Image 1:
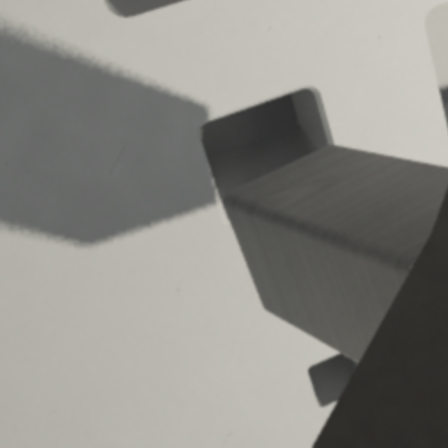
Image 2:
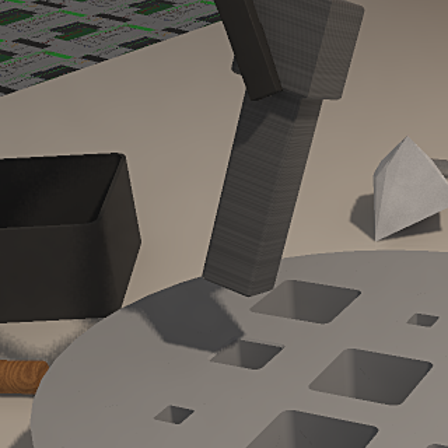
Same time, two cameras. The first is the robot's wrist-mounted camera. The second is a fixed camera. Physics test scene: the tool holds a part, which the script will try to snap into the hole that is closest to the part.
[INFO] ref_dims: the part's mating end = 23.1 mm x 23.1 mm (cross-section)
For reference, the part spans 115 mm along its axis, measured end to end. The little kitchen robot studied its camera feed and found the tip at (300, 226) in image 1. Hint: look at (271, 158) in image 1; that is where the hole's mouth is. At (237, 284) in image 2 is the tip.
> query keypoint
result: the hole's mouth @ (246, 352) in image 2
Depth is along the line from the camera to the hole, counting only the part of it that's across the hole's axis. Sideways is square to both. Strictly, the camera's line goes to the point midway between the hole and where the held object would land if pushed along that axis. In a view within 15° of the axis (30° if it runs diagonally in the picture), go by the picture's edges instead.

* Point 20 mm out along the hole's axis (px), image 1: (296, 201)
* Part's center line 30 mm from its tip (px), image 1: (374, 253)
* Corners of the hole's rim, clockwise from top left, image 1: (196, 127), (313, 86), (341, 185), (230, 228)
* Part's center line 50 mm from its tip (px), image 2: (267, 164)
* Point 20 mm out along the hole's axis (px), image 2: (242, 308)
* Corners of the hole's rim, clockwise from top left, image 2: (207, 359), (235, 336), (284, 345), (257, 369)
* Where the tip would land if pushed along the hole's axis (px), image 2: (243, 351)
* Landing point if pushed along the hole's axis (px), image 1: (262, 158)
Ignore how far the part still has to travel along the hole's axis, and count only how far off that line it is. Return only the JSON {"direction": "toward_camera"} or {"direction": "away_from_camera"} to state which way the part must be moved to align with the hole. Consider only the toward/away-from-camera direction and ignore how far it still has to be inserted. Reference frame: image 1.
{"direction": "away_from_camera"}
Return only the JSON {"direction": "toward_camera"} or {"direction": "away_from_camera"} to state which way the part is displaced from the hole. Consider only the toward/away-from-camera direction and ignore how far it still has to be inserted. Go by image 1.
{"direction": "toward_camera"}
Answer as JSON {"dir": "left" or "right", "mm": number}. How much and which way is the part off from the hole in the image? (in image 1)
{"dir": "left", "mm": 1.6}
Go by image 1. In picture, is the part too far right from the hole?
No
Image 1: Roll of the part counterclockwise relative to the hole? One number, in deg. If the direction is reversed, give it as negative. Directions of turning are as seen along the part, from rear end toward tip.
0
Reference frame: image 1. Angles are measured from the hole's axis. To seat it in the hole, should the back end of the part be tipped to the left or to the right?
left
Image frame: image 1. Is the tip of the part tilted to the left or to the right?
The tip is tilted to the left.
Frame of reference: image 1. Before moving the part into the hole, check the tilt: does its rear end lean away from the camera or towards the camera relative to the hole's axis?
Towards
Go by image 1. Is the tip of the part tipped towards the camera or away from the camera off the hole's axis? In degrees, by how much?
Away, 12°
